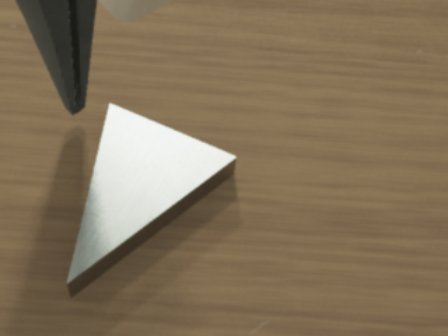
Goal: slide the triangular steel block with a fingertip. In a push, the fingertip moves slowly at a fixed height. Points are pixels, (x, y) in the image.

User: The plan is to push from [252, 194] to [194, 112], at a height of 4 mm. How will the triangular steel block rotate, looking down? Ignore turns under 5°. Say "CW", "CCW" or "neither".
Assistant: CCW
